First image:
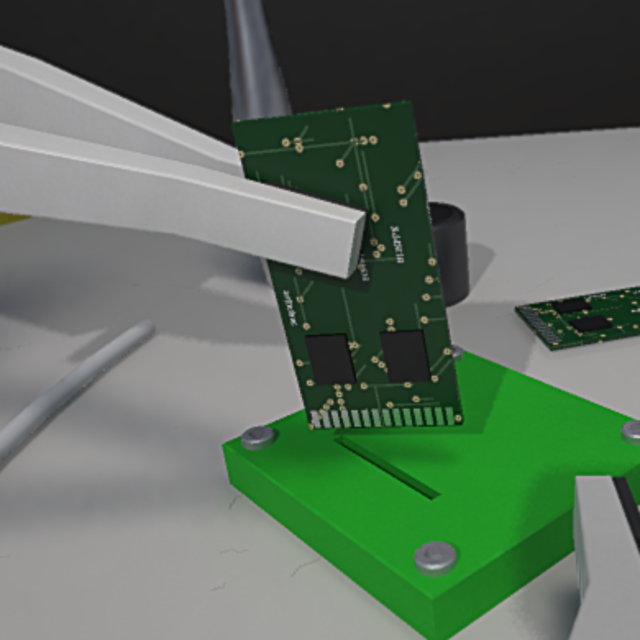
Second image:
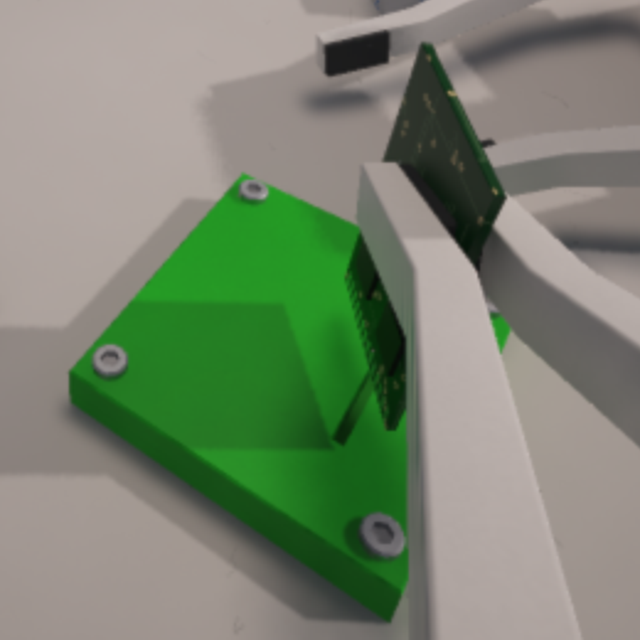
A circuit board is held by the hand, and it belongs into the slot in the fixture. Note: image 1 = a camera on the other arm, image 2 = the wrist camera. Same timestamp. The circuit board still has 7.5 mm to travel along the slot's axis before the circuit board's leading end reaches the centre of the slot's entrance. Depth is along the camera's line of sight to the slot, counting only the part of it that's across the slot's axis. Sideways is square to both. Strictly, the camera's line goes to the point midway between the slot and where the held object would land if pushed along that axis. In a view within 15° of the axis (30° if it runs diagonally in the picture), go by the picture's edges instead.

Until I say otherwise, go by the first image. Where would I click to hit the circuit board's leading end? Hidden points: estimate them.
(385, 425)
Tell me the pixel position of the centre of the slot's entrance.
(383, 465)
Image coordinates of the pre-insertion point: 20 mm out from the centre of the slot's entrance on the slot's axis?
(372, 370)
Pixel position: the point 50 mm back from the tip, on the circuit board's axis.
(329, 158)
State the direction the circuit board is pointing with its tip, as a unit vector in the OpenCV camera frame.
[0.14, 0.89, 0.44]
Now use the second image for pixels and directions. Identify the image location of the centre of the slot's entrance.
(372, 377)
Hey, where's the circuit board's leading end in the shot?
(367, 348)
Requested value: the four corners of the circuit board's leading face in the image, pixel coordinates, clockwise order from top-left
(344, 277), (352, 278), (395, 431), (385, 431)
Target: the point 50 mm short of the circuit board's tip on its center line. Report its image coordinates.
(445, 149)
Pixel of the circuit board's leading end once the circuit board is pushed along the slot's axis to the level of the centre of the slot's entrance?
(360, 374)
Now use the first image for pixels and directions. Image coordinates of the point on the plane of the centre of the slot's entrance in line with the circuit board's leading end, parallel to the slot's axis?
(389, 460)
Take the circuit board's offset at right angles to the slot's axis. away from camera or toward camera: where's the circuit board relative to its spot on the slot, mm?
away from camera, 1.6 mm
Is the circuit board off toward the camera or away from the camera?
away from the camera
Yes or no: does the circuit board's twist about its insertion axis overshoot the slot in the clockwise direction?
No
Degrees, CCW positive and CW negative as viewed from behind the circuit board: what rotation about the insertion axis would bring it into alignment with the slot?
-36.6°
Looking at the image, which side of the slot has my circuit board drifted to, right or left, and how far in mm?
Right, 1.2 mm
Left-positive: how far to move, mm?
1.2 mm
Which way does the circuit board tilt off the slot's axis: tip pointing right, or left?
Right
